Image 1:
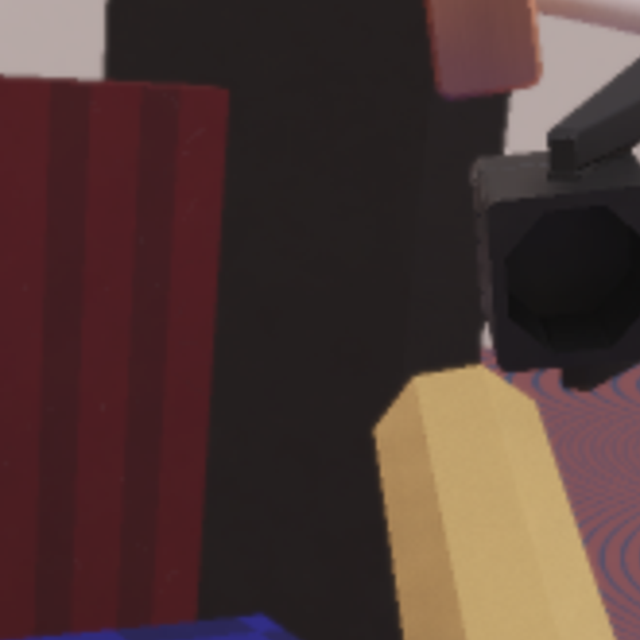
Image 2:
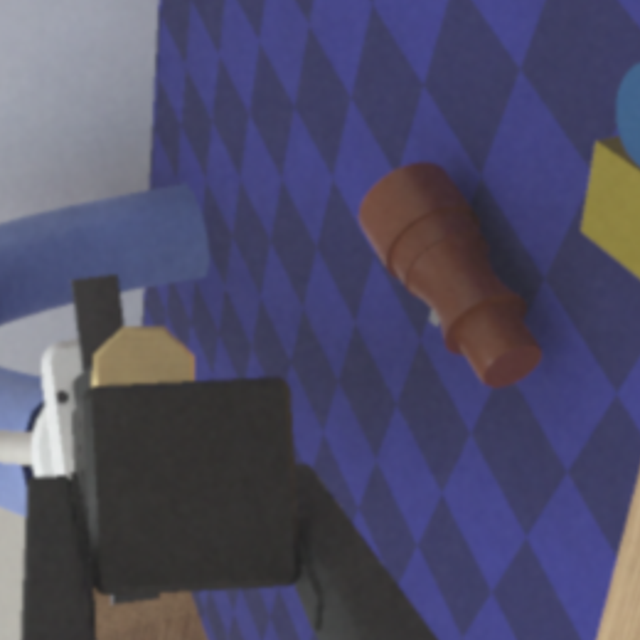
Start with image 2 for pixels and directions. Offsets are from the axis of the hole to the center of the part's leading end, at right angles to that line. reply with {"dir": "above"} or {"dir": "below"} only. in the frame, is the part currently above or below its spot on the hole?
{"dir": "above"}

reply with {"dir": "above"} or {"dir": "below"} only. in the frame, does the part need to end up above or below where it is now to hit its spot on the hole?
{"dir": "below"}

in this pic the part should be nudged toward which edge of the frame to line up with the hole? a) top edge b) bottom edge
b

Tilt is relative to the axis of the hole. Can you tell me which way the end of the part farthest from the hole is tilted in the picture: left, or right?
Right

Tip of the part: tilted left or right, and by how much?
Left by 4°

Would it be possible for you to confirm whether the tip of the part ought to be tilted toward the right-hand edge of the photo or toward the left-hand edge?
It ought to be tilted toward the right-hand edge.

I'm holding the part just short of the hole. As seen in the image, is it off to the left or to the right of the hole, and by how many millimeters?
To the right, 3.4 mm

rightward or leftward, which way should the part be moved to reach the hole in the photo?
leftward

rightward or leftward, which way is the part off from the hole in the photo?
rightward
